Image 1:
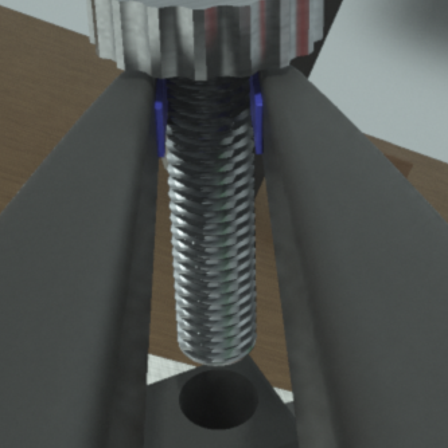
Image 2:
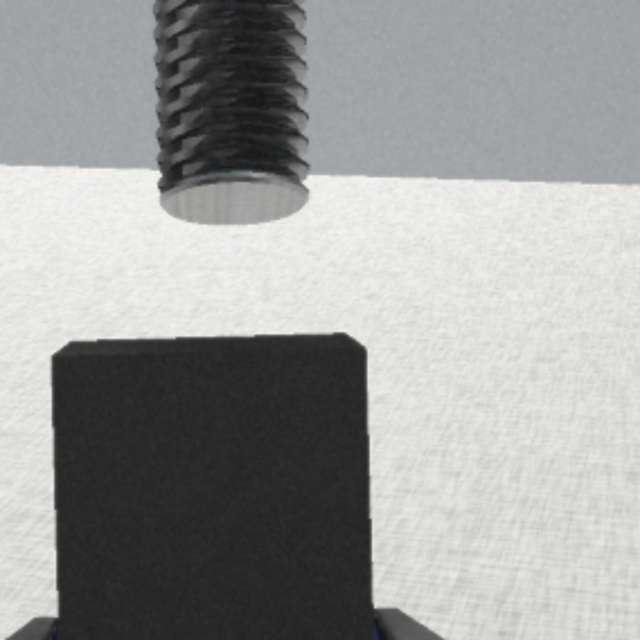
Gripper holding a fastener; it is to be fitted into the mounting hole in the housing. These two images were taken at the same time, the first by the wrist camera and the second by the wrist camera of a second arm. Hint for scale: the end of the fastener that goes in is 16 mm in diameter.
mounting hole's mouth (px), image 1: [218, 398]
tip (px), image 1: [217, 339]
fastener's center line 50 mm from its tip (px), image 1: [209, 114]
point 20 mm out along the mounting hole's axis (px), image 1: [216, 321]
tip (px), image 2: [234, 205]
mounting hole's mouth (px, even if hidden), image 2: [238, 357]
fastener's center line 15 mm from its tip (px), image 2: [230, 58]
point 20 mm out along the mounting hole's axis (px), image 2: [233, 161]
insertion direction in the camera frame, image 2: [0.03, 1.00, 0.00]
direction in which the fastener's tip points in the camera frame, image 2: [0.02, 1.00, 0.00]
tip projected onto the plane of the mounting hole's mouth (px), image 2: [238, 357]
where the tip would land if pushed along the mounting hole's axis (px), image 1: [218, 398]
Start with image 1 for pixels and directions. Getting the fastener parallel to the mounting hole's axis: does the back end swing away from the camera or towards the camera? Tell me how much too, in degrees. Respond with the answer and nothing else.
0°
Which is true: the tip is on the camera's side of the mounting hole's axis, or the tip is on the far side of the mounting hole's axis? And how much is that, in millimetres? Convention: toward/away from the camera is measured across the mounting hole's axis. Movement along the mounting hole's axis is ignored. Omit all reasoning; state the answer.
0.0 mm
